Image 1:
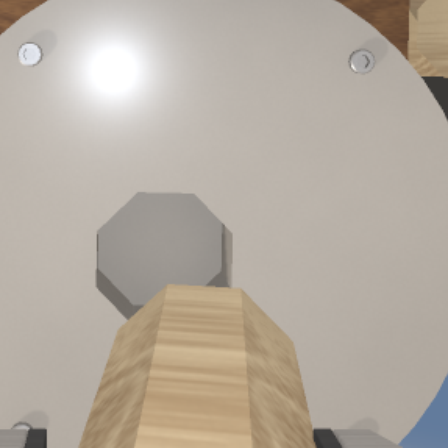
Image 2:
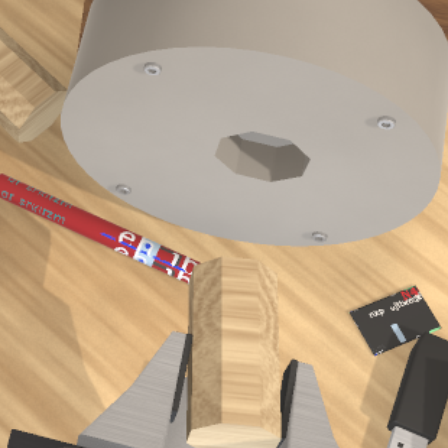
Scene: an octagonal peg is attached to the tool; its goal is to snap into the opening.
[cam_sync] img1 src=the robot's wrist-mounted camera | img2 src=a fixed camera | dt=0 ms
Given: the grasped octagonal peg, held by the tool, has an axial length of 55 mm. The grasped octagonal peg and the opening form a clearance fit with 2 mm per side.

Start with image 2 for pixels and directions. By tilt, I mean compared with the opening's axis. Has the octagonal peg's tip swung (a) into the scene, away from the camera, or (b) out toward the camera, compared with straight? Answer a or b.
a
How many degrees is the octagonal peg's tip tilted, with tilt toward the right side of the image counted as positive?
-10°
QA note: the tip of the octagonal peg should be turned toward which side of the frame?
Right
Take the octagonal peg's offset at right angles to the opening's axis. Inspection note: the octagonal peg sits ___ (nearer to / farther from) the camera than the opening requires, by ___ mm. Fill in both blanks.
Nearer to, 3.2 mm
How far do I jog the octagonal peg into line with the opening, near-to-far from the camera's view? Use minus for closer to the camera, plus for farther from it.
+3.2 mm
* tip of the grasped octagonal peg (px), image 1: (203, 370)
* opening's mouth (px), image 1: (164, 260)
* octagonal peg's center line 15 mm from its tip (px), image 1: (200, 430)
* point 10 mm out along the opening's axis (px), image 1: (168, 274)
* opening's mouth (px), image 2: (261, 157)
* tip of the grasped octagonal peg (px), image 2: (232, 277)
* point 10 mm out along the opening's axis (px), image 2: (256, 182)
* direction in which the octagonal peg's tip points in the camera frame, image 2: [0.10, -0.84, 0.54]
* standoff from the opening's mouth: 47.5 mm
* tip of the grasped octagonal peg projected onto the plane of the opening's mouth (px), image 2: (256, 151)
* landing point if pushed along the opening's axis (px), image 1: (174, 274)
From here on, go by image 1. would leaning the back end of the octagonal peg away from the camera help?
no
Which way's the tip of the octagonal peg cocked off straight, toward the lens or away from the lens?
Toward
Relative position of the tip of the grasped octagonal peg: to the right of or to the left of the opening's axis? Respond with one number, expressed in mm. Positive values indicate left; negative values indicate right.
-1.4
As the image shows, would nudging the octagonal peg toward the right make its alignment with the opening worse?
Yes
